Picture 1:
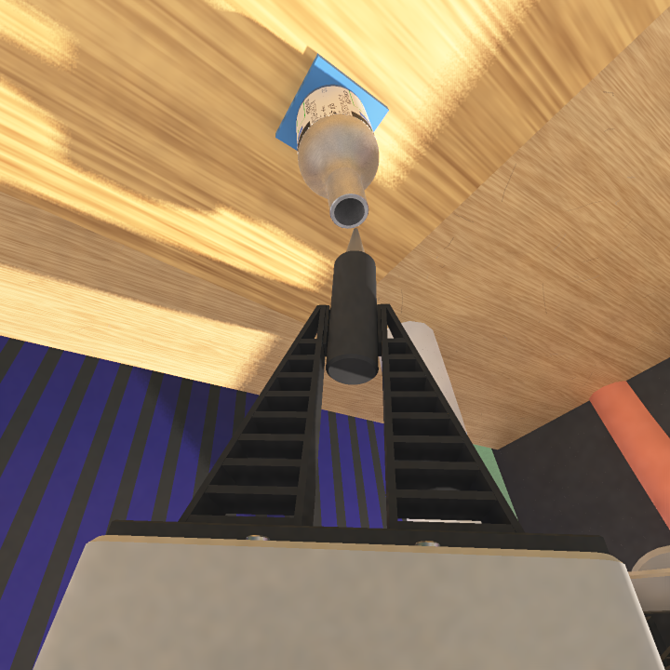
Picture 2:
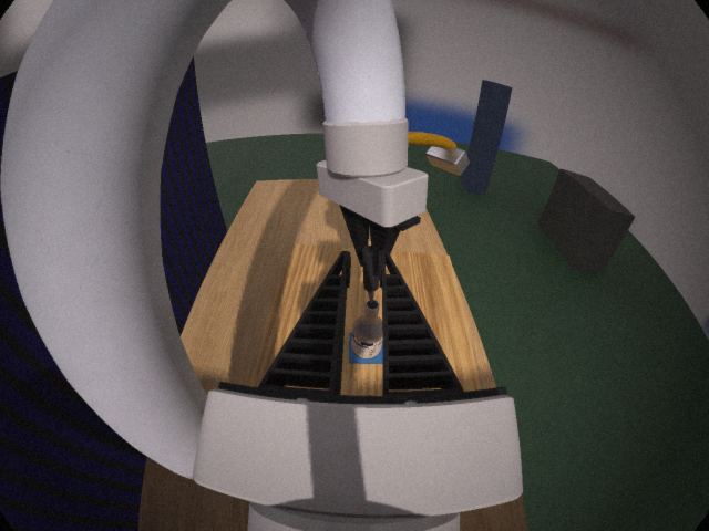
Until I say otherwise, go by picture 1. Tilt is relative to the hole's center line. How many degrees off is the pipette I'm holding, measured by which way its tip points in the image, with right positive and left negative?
7.9°

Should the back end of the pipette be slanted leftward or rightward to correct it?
It should be slanted rightward.

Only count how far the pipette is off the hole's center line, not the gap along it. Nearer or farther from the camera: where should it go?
nearer

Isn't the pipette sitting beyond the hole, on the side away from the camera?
Yes

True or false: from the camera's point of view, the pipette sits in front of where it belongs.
False

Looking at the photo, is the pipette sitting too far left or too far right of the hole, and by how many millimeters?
Too far right, 1.2 mm
